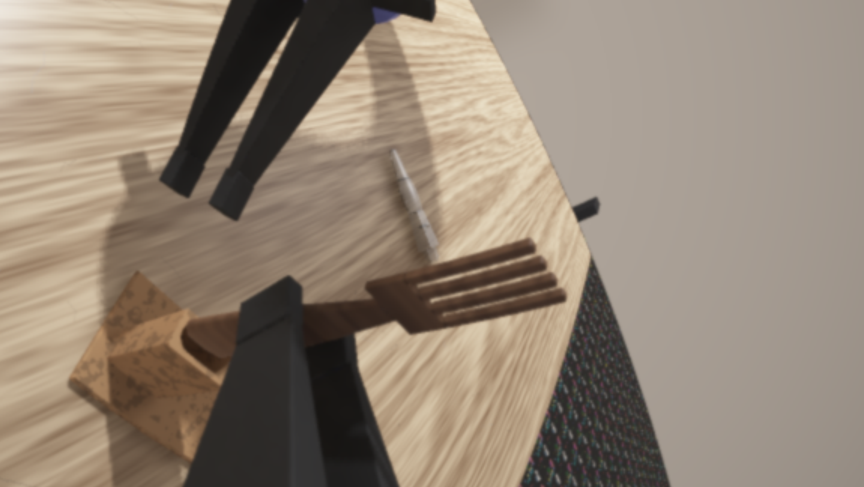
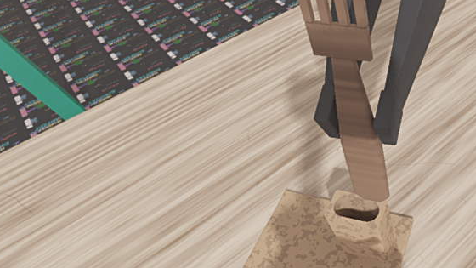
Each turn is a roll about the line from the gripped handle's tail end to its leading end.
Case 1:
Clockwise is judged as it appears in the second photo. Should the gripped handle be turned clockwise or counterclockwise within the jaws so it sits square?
Counterclockwise
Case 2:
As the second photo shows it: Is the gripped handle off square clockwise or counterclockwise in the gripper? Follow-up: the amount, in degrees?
Clockwise, 3°
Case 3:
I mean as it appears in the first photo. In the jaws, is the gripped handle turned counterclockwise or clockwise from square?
Clockwise
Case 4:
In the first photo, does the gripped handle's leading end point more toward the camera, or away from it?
Away
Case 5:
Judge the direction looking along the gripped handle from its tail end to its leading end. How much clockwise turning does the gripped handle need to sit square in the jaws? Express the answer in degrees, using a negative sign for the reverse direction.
-3
